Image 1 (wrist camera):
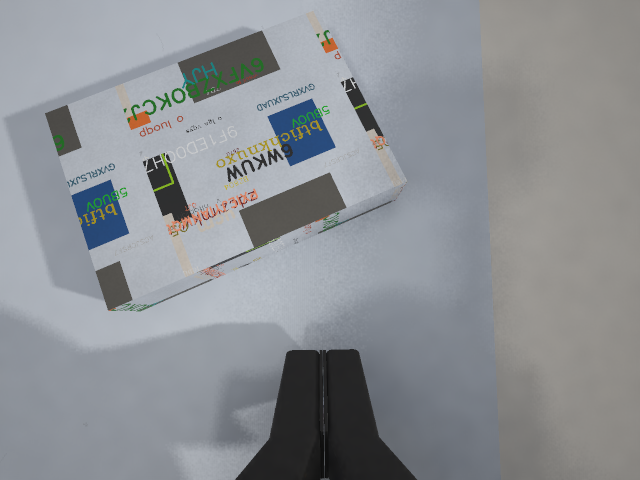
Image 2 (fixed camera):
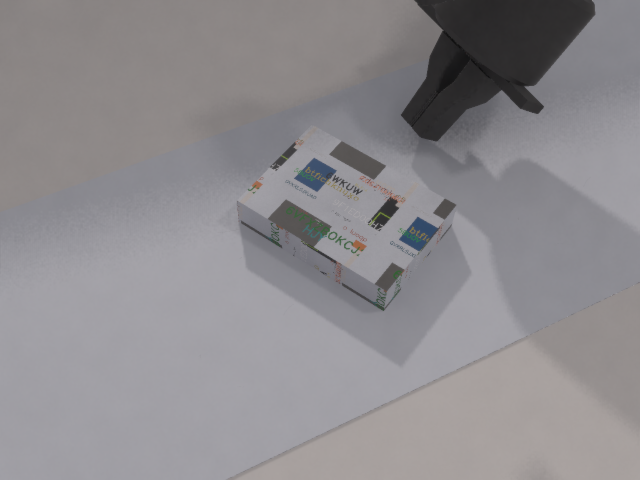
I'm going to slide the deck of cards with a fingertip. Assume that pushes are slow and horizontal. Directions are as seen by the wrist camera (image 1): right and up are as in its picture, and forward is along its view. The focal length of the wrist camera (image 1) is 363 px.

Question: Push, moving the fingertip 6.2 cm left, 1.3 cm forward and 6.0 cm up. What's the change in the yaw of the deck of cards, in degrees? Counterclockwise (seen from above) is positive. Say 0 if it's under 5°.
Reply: -42
